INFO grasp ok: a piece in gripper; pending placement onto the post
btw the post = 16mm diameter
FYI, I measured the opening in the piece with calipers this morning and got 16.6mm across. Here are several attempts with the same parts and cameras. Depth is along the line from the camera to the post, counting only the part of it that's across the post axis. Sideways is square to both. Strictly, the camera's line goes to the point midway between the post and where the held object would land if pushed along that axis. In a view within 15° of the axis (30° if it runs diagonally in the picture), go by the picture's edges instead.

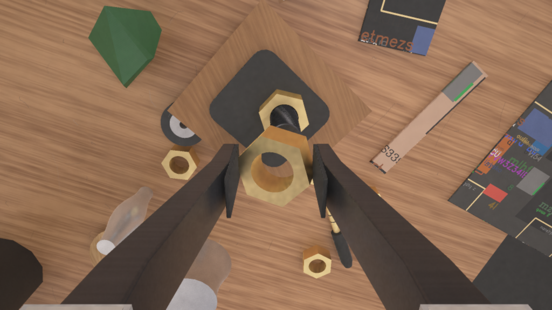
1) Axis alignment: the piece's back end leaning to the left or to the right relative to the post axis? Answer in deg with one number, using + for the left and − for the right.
+15
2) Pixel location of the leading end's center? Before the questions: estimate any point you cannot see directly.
(280, 158)
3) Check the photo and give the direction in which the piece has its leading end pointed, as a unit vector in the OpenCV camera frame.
[0.25, -0.37, 0.89]

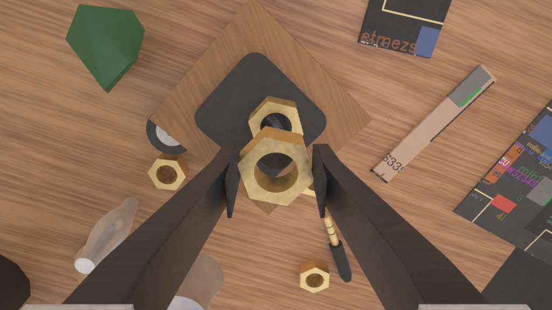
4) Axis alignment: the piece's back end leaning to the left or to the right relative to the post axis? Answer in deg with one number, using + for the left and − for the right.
0
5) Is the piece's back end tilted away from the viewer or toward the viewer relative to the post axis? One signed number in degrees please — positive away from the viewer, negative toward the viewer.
0
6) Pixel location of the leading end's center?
(276, 158)
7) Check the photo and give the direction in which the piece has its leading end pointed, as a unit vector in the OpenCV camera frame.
[0.00, -0.38, 0.93]

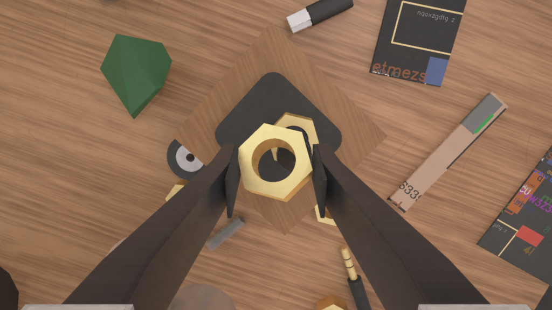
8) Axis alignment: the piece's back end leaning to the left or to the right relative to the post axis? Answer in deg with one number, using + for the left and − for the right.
+6
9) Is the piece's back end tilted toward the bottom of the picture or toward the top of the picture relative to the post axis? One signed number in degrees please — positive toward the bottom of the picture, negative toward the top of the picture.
-25
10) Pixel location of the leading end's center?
(278, 166)
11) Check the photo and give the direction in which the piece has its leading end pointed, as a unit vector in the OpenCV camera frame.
[0.13, 0.22, 0.97]

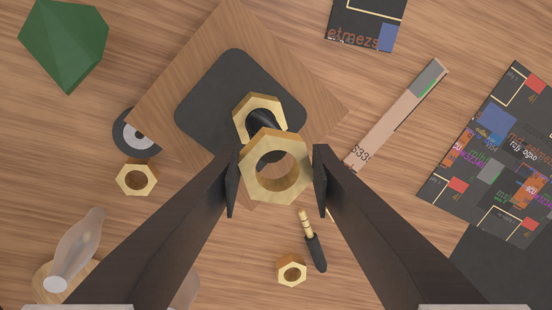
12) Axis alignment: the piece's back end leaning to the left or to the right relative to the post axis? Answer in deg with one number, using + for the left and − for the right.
+1
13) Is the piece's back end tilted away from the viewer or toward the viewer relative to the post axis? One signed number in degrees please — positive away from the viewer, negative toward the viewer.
-6
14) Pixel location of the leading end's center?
(273, 160)
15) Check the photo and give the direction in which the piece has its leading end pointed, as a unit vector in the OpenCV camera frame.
[-0.10, -0.29, 0.95]

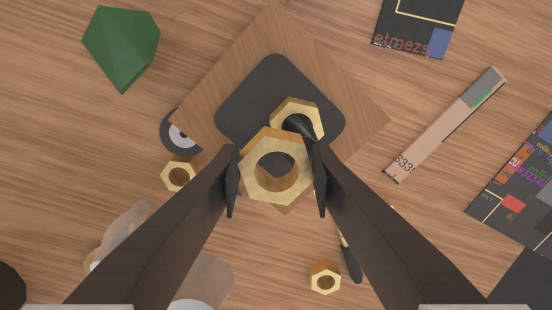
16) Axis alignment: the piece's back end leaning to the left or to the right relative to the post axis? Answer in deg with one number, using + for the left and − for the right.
-2
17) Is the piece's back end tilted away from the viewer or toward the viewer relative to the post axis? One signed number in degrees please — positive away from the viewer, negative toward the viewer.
-1
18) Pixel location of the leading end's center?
(274, 159)
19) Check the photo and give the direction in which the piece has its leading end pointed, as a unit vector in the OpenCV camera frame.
[-0.05, -0.34, 0.94]

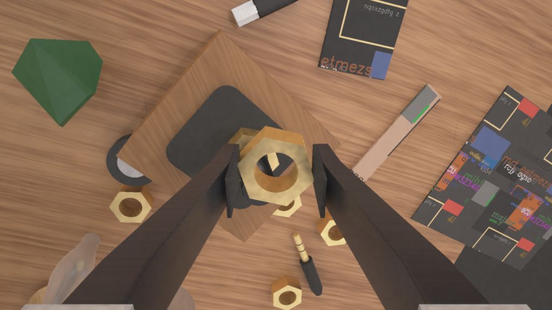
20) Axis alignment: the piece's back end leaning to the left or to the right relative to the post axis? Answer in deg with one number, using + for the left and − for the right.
+9
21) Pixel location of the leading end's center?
(276, 158)
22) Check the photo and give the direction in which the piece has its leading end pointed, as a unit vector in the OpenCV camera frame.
[0.00, -0.38, 0.93]

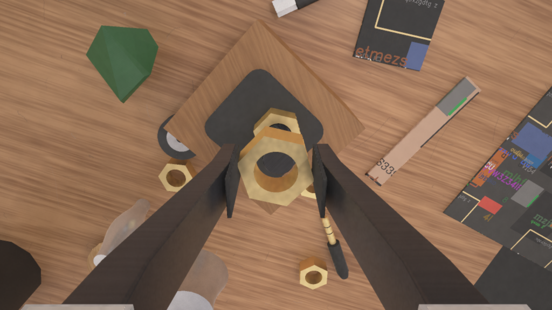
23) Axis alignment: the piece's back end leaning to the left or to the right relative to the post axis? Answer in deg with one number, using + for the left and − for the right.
0
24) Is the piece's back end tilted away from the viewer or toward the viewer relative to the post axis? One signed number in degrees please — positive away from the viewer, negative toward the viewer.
-1
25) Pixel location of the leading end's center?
(276, 159)
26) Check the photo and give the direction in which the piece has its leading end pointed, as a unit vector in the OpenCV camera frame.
[0.01, -0.35, 0.94]
